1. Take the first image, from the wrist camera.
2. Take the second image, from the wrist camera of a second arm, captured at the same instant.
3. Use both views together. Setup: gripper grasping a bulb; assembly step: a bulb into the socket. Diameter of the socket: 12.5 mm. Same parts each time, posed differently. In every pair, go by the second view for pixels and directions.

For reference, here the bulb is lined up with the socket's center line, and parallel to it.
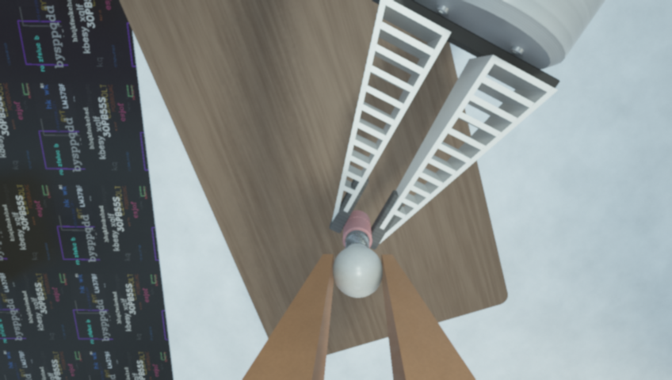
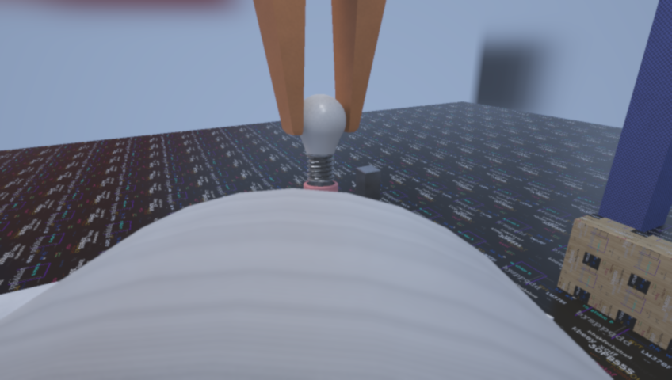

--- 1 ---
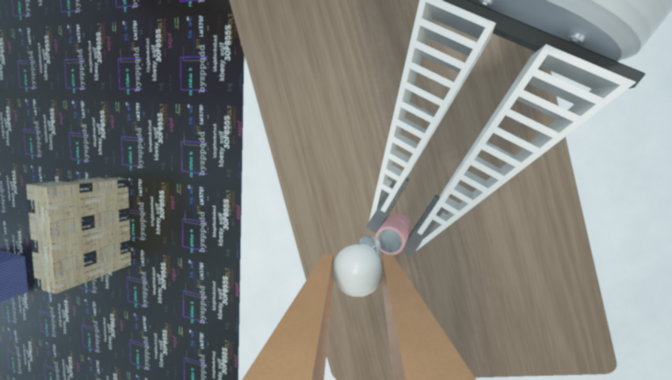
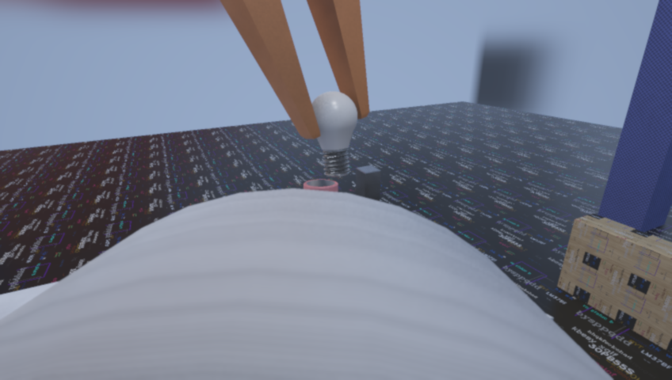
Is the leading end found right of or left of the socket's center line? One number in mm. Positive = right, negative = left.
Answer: 7.2
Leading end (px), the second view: [337, 173]
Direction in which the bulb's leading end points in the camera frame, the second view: [0.08, 0.96, 0.28]
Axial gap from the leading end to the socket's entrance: 2.7 mm

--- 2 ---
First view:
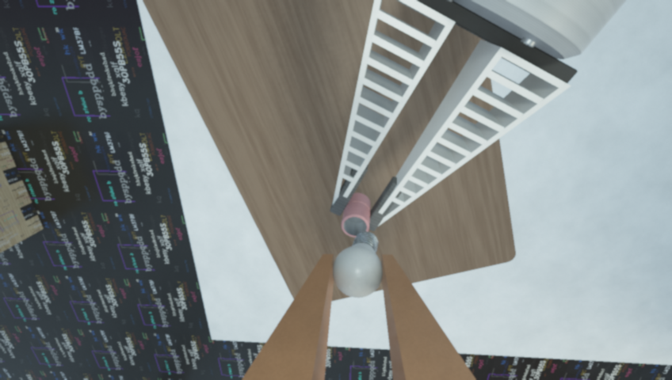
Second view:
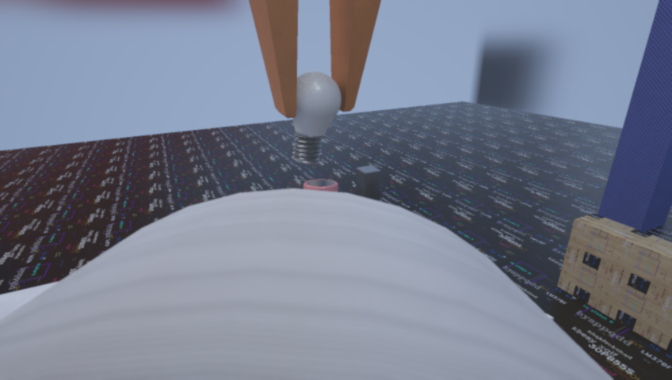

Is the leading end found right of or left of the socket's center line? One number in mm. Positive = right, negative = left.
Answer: -6.4
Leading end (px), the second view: [305, 160]
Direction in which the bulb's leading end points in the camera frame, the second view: [-0.16, 0.93, 0.33]
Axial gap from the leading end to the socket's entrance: 10.5 mm

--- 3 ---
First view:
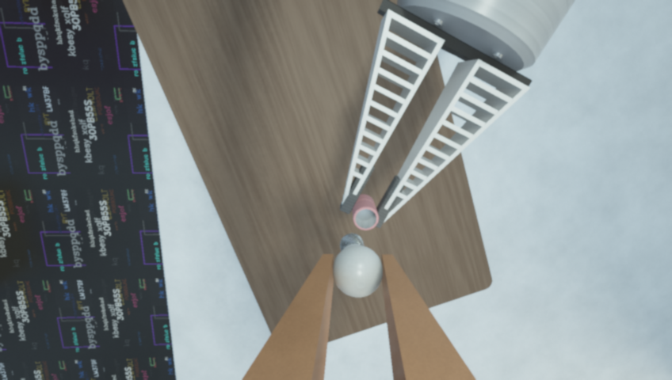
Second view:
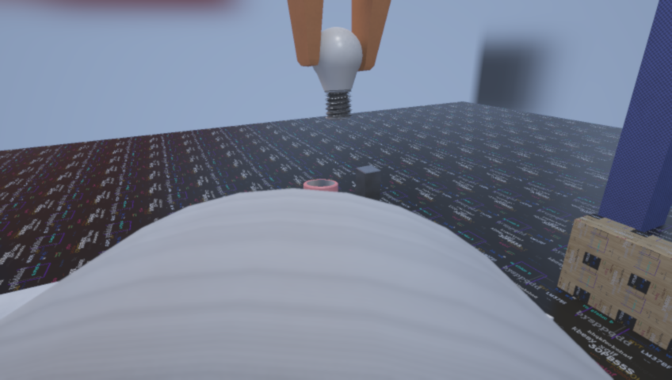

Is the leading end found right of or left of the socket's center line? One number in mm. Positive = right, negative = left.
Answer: 8.0
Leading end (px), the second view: [339, 118]
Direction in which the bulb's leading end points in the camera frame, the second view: [0.05, 0.95, 0.30]
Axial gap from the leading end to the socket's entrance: 27.4 mm

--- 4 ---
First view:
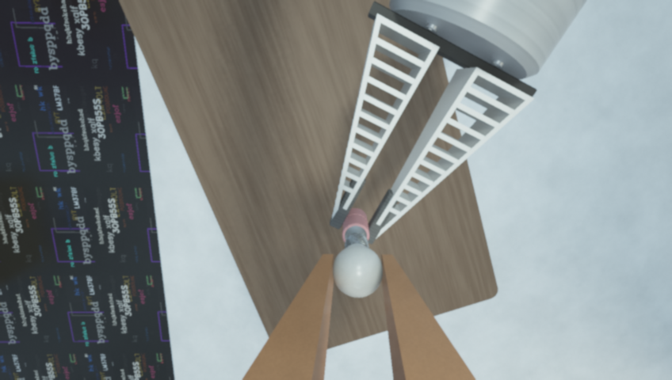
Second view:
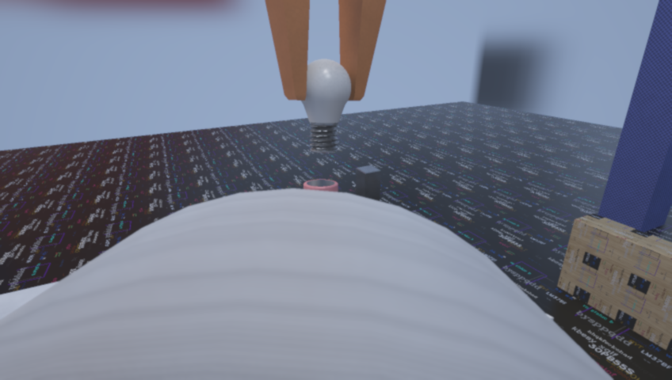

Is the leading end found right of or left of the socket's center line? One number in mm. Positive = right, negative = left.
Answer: 1.4
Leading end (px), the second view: [323, 150]
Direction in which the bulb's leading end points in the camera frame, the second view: [-0.01, 0.96, 0.27]
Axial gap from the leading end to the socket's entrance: 14.6 mm

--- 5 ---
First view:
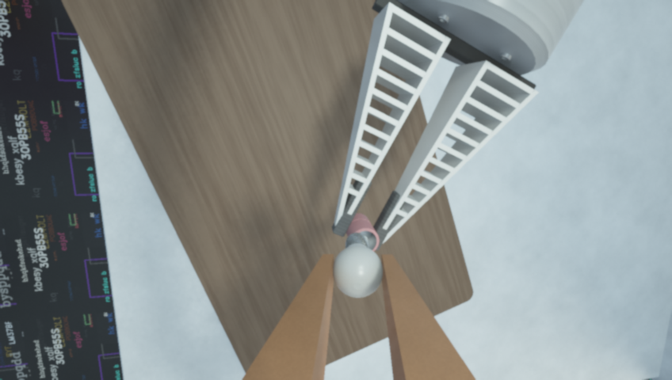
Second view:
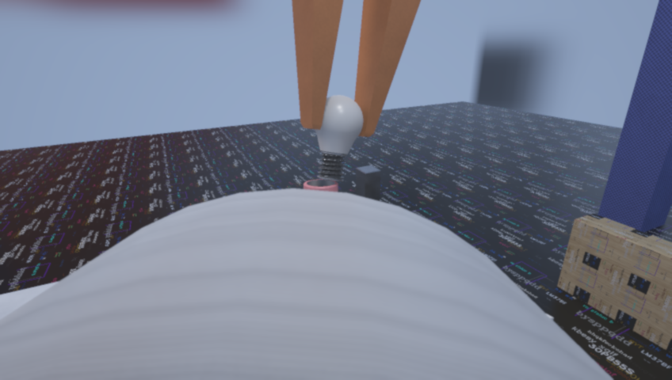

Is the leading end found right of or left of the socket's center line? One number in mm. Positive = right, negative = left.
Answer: 4.2
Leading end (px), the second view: [330, 179]
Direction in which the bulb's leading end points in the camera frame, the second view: [-0.13, 0.98, 0.14]
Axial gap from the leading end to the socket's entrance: 1.4 mm
